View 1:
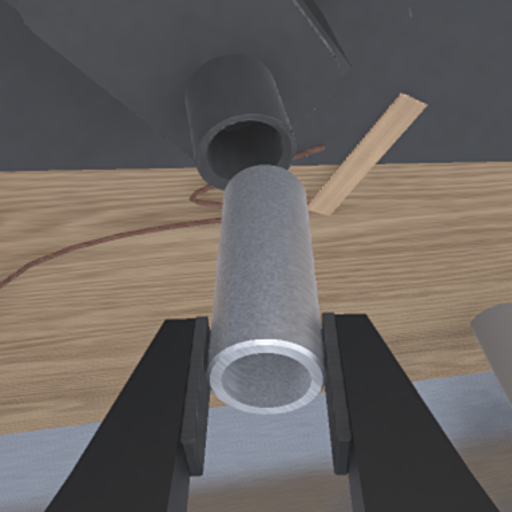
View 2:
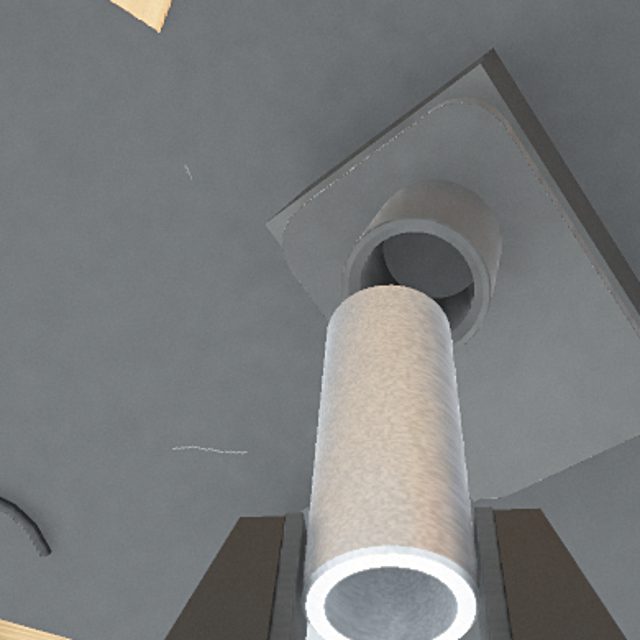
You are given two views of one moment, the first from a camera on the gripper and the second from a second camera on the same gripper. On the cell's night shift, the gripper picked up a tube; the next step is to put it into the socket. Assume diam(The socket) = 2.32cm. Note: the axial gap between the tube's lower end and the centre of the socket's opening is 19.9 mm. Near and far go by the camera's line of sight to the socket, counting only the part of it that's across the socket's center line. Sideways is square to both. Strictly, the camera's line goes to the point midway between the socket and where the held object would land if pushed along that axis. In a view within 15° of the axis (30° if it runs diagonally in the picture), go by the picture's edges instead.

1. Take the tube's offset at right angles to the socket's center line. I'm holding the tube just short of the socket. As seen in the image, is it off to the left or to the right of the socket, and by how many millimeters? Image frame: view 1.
To the right, 1.8 mm
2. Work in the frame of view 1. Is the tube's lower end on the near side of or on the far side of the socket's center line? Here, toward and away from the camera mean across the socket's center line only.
Near side
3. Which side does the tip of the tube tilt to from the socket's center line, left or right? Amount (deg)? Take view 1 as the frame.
9° right
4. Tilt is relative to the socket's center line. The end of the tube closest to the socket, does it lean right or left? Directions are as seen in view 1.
It leans right.
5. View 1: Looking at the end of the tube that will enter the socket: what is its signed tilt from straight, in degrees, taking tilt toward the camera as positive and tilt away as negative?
-13°
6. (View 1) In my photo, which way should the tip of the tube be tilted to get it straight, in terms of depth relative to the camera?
Toward the camera
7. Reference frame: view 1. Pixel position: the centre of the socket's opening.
(246, 156)
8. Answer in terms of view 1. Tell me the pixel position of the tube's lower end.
(264, 200)
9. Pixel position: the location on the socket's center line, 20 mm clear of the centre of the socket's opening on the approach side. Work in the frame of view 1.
(259, 205)
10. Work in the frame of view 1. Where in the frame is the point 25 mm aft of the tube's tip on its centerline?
(265, 262)
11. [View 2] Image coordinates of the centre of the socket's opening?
(414, 291)
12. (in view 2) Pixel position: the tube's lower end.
(388, 338)
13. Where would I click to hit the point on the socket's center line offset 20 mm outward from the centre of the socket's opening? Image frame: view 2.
(397, 331)
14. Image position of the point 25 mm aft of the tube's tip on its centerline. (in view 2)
(389, 431)
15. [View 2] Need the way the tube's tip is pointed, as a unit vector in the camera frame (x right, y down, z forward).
[0.03, -0.62, 0.78]
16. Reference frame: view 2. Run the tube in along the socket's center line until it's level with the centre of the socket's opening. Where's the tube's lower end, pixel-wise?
(407, 298)
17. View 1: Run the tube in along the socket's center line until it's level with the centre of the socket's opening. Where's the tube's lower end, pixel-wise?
(251, 152)
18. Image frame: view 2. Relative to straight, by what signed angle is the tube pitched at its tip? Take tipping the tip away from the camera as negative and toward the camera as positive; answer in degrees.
+6°
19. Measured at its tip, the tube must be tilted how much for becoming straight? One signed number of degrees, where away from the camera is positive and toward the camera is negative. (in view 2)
+6°
